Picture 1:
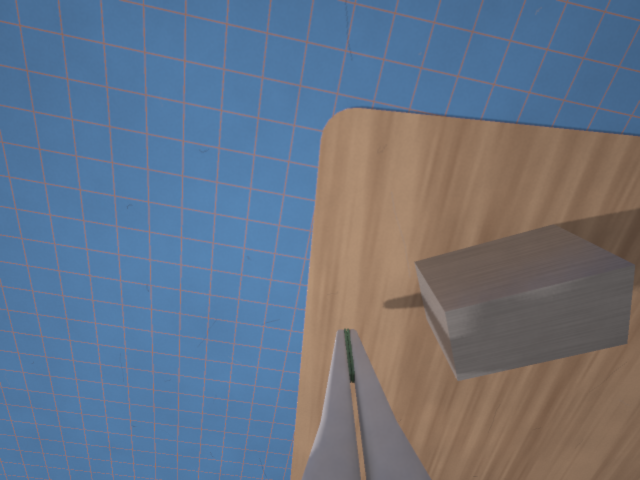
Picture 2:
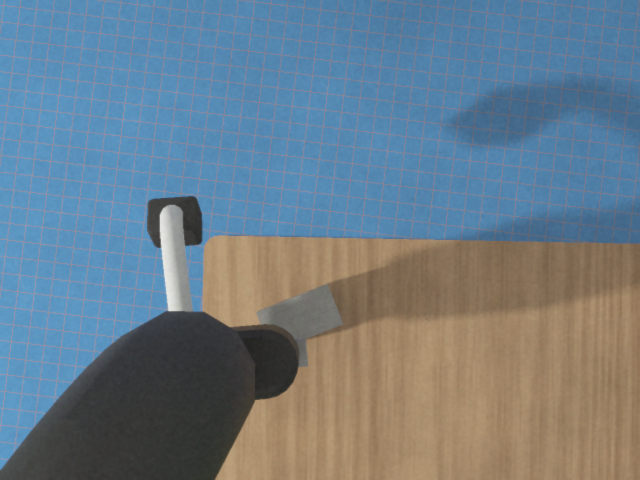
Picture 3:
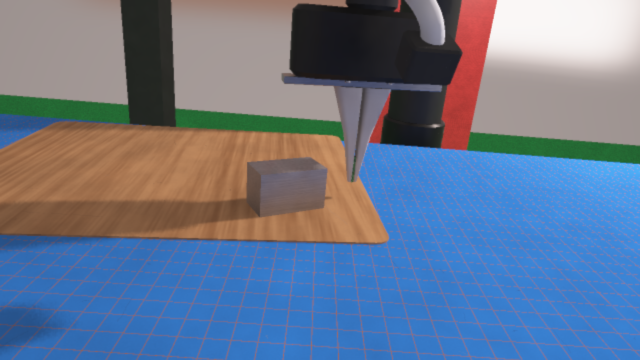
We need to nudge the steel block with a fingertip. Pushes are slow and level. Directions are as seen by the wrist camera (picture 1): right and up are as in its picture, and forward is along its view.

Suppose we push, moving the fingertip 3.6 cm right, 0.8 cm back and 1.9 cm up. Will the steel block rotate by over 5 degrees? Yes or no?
Yes
